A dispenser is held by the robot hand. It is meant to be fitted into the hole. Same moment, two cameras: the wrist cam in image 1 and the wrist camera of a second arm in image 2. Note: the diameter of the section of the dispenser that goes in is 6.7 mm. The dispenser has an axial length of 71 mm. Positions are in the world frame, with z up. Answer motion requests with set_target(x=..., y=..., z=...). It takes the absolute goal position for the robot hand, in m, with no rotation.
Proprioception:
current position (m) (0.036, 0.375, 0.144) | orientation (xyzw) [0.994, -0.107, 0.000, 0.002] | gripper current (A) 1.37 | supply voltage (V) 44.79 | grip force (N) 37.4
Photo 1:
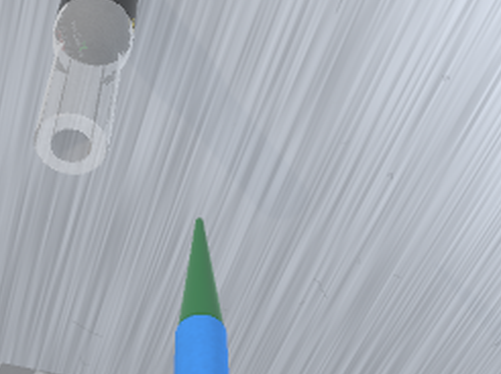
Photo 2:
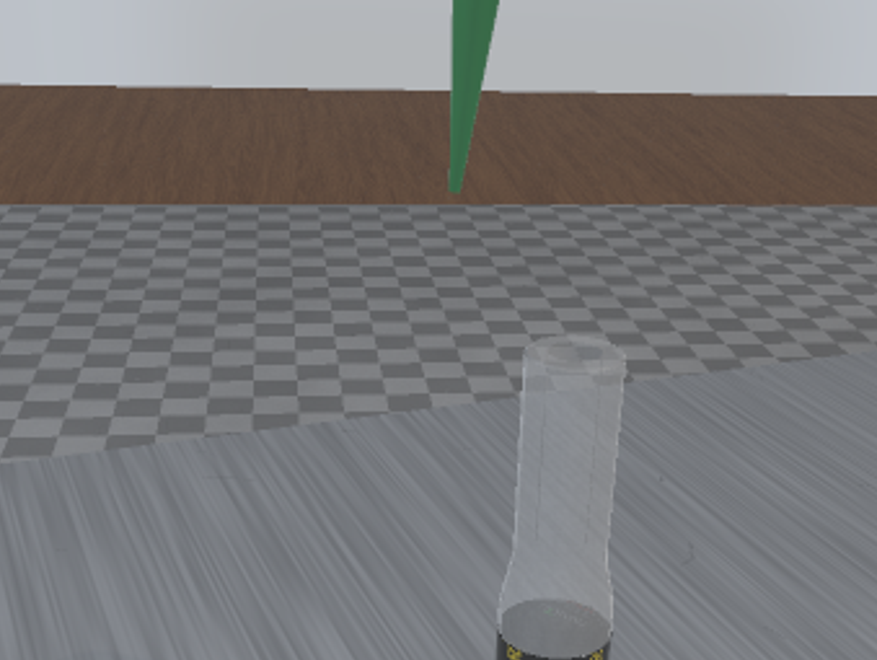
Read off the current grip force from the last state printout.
37.4 N
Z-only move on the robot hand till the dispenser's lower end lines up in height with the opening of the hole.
set_target(x=0.036, y=0.375, z=0.118)
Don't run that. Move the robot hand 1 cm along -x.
set_target(x=0.026, y=0.375, z=0.144)
